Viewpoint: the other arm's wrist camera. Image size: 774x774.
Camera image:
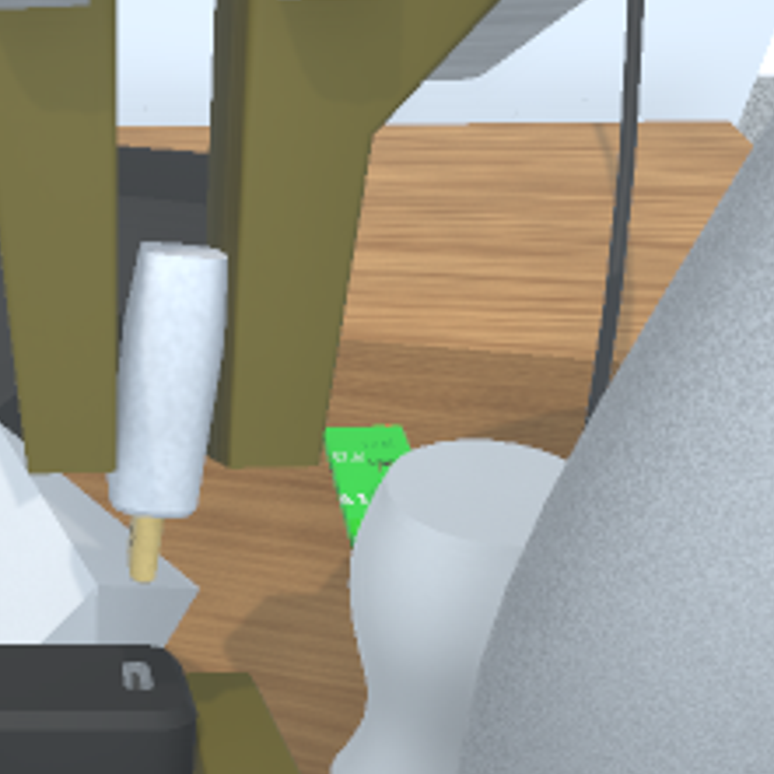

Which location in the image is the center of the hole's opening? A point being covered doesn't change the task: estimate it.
(137, 675)

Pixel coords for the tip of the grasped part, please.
(140, 566)

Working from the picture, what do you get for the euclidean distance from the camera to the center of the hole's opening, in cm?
9.6 cm

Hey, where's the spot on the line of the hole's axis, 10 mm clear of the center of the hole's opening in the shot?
(140, 580)

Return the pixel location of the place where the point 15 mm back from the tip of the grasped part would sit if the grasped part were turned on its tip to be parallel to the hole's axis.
(146, 403)

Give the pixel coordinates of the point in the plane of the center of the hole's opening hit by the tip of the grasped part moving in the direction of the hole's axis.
(136, 675)

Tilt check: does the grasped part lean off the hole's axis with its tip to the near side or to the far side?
far side

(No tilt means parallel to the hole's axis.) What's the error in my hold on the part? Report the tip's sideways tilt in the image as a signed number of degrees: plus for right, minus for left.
-5°

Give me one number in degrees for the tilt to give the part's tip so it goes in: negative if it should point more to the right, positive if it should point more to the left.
-5°

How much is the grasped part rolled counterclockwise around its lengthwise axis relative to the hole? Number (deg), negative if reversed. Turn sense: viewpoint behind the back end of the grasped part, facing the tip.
0

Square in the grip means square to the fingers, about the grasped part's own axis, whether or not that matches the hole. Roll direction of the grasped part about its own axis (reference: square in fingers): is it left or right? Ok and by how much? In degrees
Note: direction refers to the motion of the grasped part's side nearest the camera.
1° left

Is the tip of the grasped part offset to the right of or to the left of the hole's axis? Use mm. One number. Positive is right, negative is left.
-0.1

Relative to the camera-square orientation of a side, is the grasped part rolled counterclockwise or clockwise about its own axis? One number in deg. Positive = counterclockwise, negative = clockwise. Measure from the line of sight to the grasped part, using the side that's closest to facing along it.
6
